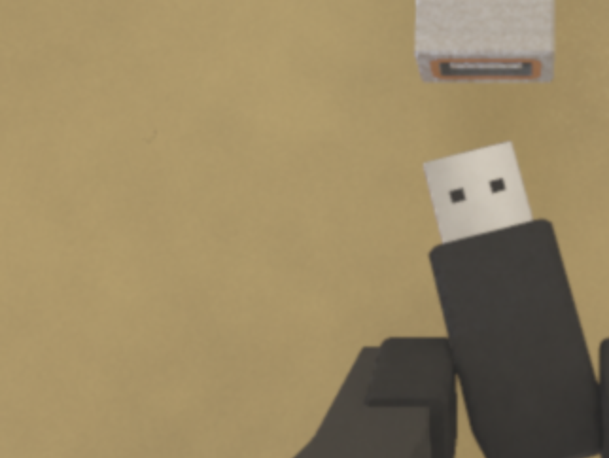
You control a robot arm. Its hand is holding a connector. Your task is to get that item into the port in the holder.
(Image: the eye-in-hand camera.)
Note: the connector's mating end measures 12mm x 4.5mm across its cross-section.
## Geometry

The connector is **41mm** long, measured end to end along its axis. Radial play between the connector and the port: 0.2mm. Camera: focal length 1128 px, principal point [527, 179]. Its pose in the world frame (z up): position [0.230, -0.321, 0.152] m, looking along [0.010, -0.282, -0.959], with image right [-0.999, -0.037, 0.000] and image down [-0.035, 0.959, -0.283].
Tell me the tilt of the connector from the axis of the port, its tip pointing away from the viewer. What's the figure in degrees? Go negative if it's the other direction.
4
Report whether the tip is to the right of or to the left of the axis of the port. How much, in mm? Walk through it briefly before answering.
Tip at [467, 156], port at [486, 69]
Gap along the axis ≈ 11.7 mm
Pushed straight in, it lands at [469, 74]
Its miss has a component of 16.8 px to the left
Scale that way ≈ 7.47 px/mm
Offset = 16.8 / 7.47 = 2.2 mm
Final answer: 2.2 mm left
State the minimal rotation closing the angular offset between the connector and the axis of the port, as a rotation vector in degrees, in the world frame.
[-3, 0, -15]
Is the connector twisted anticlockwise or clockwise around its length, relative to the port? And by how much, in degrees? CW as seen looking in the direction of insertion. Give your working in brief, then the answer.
Across its tip, its midline runs from [423, 167] to [512, 145]
Matched to the port, that would run from [423, 167] to [512, 145]
So it's rolled about 0°
Final answer: 0 degrees
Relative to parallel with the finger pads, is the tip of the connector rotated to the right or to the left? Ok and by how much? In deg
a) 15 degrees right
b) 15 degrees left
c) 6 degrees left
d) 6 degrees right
b
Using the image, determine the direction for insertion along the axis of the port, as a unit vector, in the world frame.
[0.04, -1.00, 0.00]
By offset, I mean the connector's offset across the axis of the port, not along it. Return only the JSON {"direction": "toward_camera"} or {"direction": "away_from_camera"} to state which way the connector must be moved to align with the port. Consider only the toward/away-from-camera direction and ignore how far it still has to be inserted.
{"direction": "toward_camera"}
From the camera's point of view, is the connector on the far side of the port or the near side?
The far side
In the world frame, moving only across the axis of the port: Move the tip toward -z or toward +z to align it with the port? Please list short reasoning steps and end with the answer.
Move to the right ≈ 2.2 mm, along [-1.00, -0.04, -0.05]
Move away from the viewer ≈ -1.9 mm, along [0.05, 0.00, -1.00]
z: 2.2 × -0.05 + -1.9 × -1.0 = 1.8 mm
Final answer: +z
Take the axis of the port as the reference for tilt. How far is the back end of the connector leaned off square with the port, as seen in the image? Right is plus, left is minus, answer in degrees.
15°
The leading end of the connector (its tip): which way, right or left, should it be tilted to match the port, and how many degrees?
Right, 15°
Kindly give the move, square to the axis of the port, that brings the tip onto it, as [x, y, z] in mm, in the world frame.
[-2.3, -0.1, 1.8]
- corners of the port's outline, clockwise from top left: [438, 62], [532, 62], [532, 75], [440, 75]
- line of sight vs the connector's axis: 69 degrees
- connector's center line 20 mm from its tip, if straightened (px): [465, 307]
